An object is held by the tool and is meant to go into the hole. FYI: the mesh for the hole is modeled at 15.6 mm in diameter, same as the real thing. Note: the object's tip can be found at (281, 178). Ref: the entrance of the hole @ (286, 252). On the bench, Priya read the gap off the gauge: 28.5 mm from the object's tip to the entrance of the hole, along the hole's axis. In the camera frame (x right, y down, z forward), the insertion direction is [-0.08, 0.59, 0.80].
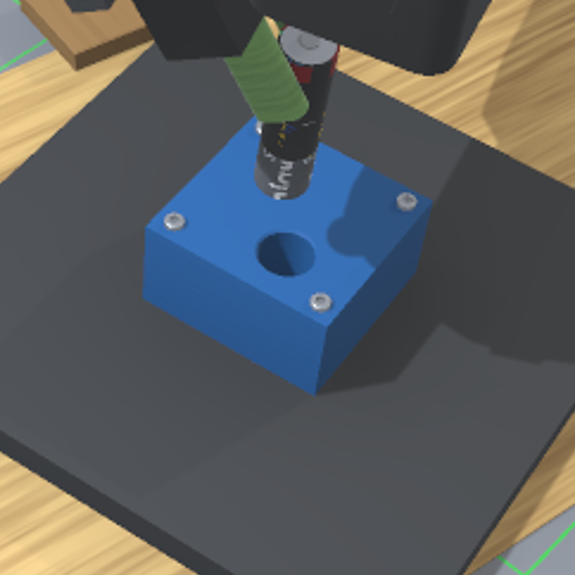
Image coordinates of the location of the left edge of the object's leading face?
(253, 173)
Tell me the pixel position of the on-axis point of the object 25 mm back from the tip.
(294, 113)
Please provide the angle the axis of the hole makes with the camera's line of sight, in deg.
41.9
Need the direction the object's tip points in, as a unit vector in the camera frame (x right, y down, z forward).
[-0.10, 0.49, 0.87]
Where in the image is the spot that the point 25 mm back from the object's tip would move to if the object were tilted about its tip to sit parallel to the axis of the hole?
(291, 104)
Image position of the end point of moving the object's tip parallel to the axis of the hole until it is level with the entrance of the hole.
(271, 253)
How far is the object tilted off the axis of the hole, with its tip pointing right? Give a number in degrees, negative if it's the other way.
-2.3
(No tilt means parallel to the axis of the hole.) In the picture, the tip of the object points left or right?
left
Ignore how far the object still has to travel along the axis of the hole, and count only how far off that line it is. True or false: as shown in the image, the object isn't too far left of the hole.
False
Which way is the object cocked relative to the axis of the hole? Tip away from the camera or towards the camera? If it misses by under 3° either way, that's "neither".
away
